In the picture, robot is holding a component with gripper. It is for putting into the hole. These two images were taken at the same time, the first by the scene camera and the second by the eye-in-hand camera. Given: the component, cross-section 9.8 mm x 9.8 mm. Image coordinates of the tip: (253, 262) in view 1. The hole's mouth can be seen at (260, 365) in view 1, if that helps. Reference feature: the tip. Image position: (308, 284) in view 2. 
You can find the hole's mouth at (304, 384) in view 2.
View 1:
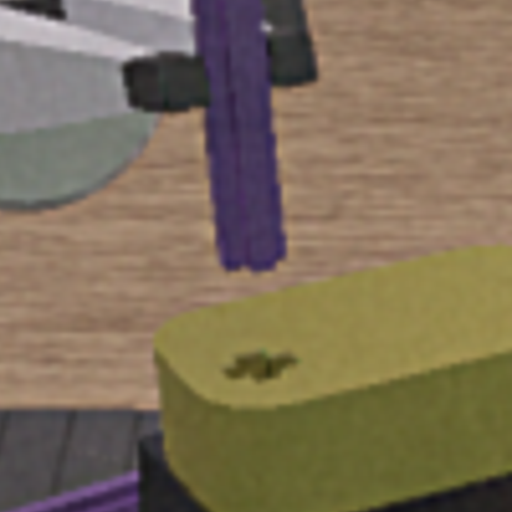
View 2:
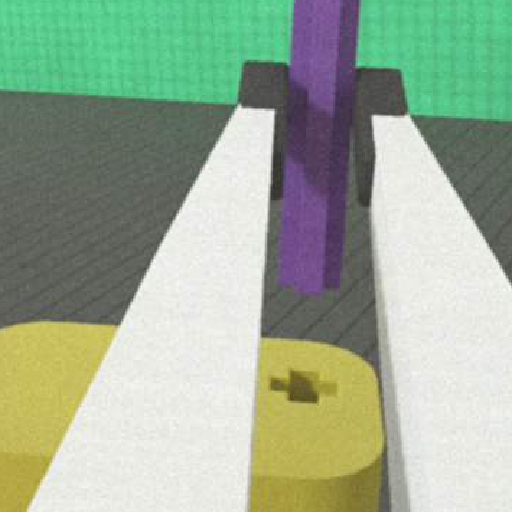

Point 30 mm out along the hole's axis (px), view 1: (240, 181)
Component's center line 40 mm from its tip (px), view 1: (226, 9)
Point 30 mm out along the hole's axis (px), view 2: (315, 207)
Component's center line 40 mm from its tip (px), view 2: (324, 33)
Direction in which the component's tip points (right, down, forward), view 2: [-0.04, 0.97, 0.23]
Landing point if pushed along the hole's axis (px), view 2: (302, 382)
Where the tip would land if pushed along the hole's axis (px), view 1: (264, 366)
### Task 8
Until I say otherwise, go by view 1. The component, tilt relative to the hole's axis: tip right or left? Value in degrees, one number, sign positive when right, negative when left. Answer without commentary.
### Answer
0
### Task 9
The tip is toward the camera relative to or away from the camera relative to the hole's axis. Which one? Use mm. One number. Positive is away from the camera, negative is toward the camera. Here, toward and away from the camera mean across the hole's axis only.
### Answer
0
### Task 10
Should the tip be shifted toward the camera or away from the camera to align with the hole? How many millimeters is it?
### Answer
0 mm
